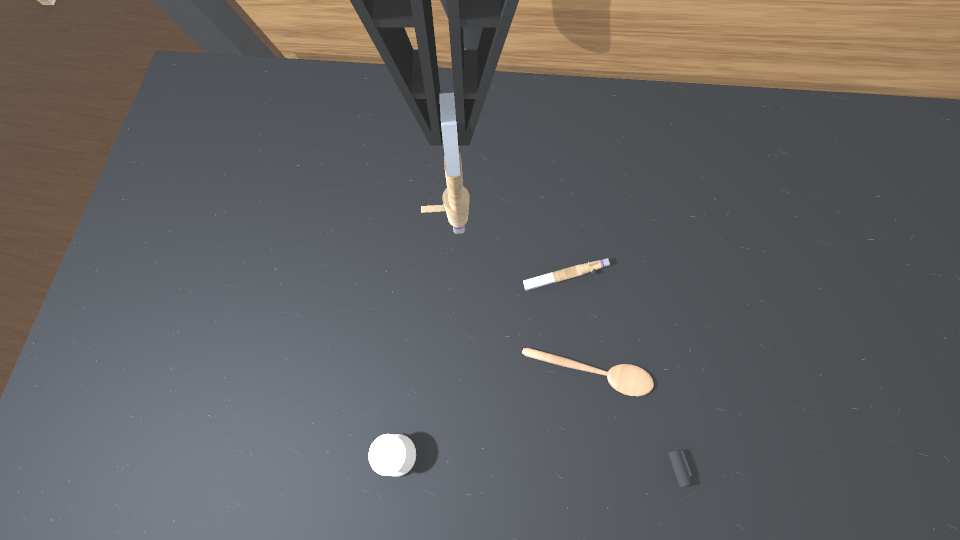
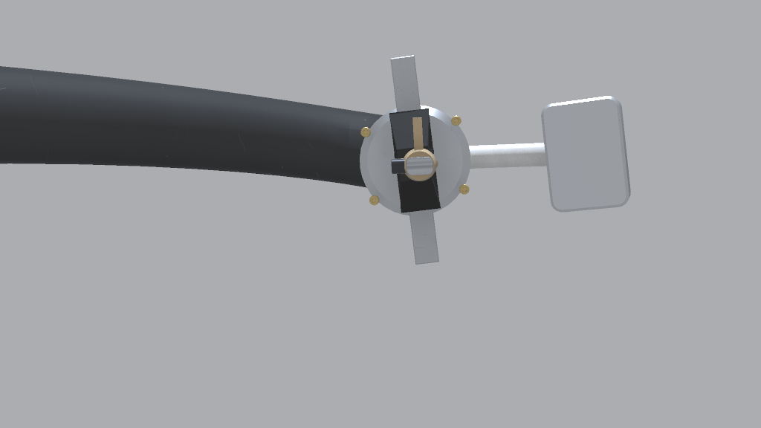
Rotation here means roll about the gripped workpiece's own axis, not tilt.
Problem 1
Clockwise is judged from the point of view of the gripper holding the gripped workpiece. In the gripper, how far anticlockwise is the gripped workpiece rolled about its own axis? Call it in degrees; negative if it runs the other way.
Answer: 4
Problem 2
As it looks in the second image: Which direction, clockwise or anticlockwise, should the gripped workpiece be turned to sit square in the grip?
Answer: Anticlockwise
